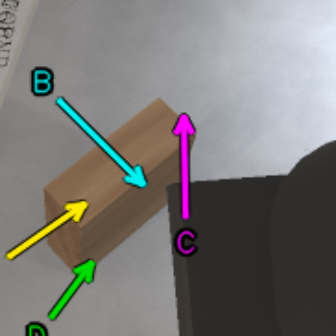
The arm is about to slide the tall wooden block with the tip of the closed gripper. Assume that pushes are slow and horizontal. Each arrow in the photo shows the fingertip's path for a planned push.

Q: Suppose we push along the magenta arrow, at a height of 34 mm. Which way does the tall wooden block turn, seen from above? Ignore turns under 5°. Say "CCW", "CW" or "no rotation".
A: CCW
